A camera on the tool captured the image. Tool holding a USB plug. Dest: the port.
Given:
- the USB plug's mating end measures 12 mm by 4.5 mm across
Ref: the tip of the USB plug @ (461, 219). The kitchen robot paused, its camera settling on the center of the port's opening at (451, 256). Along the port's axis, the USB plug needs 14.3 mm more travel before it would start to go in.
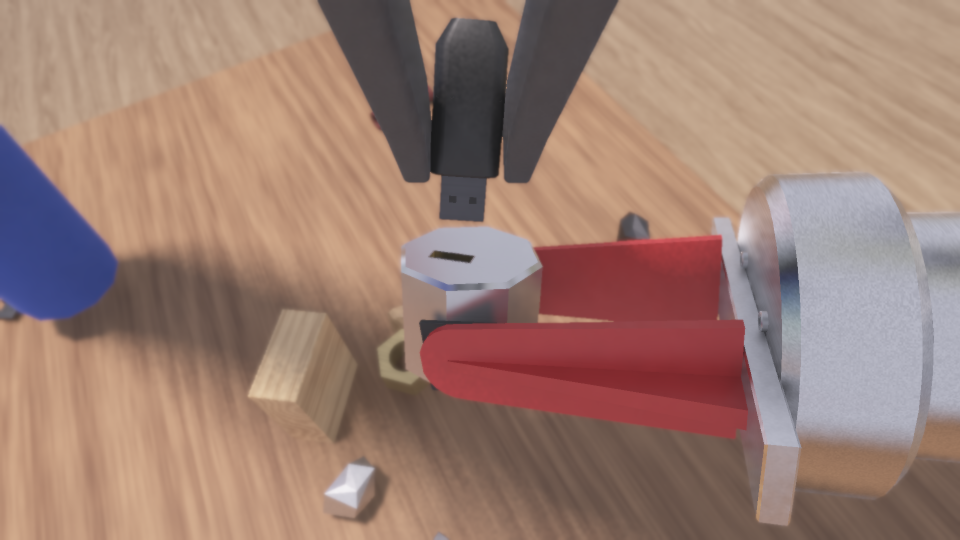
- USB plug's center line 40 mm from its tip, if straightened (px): (462, 62)
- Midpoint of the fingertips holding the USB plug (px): (467, 149)
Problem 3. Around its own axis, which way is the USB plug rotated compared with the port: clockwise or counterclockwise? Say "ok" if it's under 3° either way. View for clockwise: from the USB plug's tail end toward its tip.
Counterclockwise
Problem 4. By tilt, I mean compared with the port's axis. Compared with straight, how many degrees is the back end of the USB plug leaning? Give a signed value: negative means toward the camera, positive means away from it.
+10°
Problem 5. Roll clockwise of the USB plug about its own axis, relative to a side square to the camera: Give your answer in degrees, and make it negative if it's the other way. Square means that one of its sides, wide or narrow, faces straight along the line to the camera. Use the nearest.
-1
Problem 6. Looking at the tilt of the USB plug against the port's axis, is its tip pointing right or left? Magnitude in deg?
Left, 3°
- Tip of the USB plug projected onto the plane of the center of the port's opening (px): (461, 266)
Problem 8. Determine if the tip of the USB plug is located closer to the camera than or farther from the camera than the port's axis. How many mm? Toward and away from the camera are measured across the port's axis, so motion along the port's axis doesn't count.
Closer, 6.4 mm
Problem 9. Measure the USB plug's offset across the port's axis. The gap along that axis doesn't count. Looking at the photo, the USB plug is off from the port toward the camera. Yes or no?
Yes
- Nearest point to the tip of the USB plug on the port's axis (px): (451, 210)
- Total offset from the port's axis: 6.9 mm
